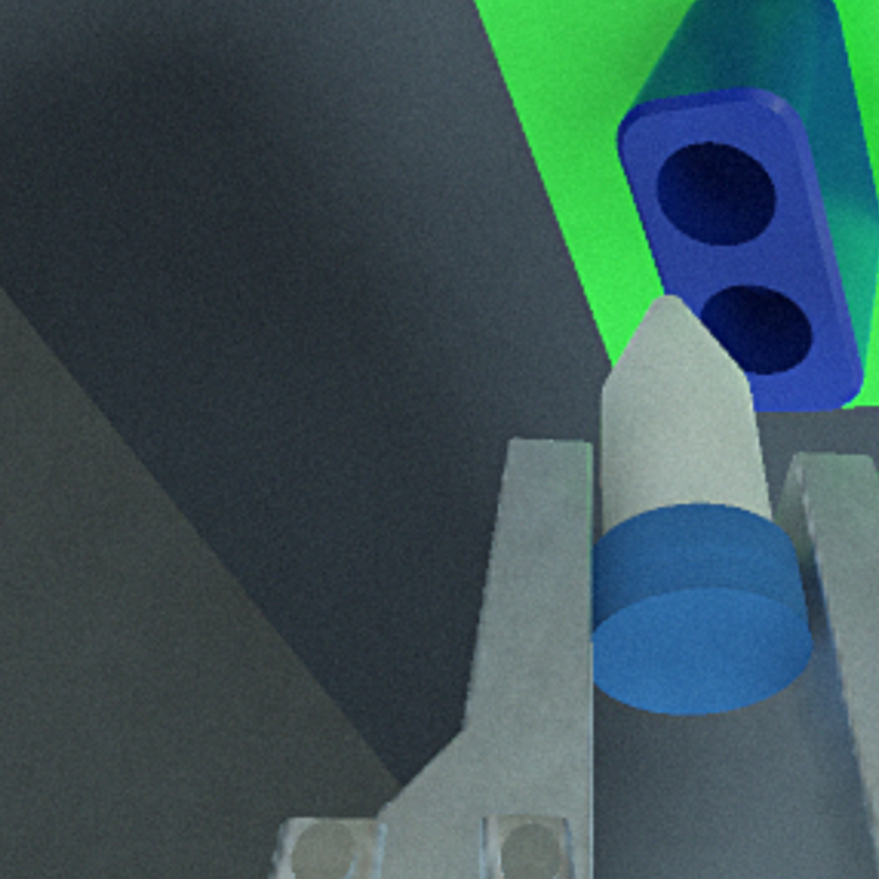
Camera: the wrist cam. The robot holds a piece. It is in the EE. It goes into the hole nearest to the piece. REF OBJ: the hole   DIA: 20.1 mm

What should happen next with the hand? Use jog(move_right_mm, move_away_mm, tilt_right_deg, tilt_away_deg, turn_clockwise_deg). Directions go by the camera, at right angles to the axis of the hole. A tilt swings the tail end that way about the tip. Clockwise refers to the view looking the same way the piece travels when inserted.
jog(0.6, -0.5, -18, 2, 0)
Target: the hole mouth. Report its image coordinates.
(715, 195)
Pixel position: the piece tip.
(667, 307)
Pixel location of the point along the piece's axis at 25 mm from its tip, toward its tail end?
(680, 449)
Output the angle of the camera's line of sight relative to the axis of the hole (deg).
34.6 degrees
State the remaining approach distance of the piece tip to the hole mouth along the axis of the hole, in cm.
2.92 cm
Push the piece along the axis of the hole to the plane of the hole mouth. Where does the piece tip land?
(711, 196)
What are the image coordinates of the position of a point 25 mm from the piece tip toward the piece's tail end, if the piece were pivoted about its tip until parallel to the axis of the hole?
(616, 436)
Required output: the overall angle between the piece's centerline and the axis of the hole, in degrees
18.0 degrees
